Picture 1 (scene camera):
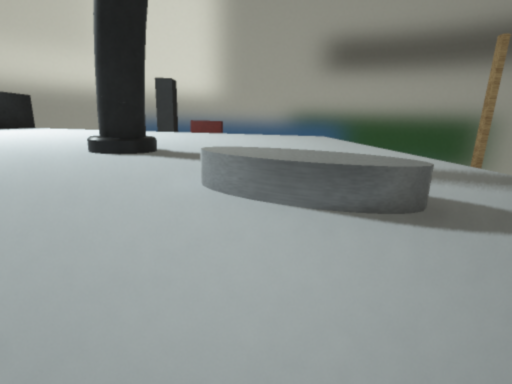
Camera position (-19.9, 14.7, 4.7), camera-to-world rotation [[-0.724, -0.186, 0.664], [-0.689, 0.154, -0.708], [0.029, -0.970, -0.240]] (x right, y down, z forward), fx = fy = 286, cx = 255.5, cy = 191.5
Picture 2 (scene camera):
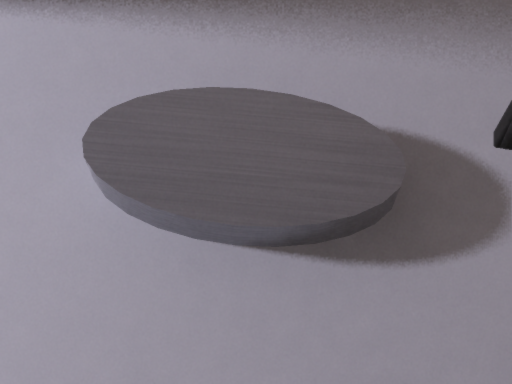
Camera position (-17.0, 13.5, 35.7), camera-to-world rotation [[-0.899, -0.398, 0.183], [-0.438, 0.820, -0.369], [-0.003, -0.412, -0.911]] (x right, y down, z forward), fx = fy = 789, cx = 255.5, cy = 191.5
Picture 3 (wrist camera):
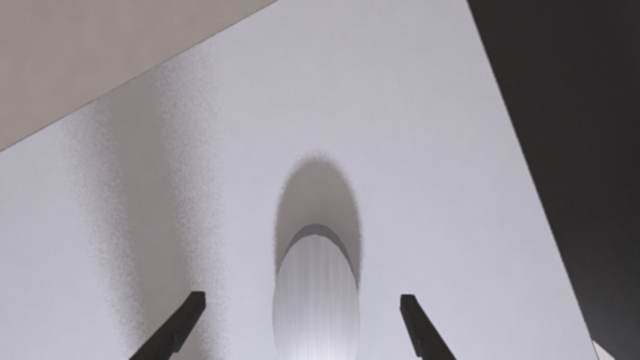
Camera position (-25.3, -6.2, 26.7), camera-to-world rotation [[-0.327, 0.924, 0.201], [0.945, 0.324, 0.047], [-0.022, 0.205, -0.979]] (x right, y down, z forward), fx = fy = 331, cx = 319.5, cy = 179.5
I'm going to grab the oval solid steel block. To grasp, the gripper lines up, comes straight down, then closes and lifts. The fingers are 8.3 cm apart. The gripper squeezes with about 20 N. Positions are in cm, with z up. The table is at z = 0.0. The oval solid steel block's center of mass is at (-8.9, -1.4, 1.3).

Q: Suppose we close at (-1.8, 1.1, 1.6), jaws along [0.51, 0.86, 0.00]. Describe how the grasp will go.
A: A finger hits the oval solid steel block on the way in.
